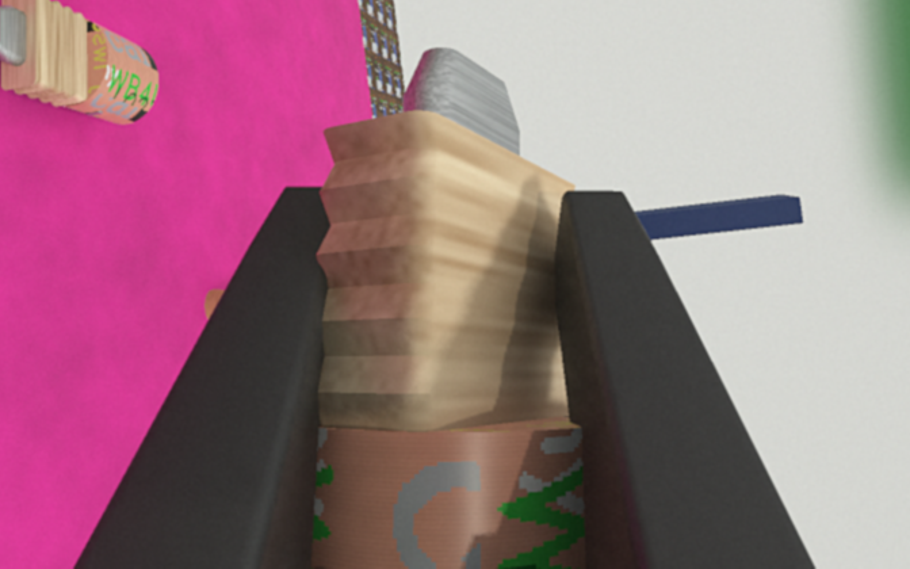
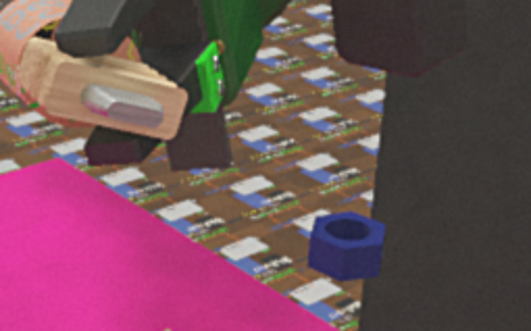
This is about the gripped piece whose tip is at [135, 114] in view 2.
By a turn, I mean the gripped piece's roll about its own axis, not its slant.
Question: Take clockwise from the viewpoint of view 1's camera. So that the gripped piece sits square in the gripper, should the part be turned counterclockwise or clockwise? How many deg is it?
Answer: 32° clockwise
